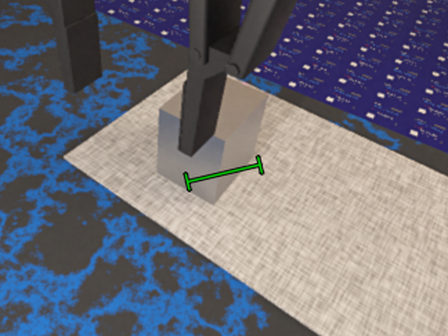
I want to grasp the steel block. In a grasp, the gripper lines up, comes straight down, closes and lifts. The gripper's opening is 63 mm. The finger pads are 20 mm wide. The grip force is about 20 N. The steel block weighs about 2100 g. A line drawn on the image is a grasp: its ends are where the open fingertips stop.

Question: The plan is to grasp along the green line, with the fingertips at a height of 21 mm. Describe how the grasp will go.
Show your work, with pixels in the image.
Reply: Open fingertips: (187, 181) and (259, 164)
Way in: clear.
The fingers overlap it by 50 mm from their tips.
They meet a corner or a slope.
That's too steep for friction to hold.
Answer: It slips out as the fingers close.
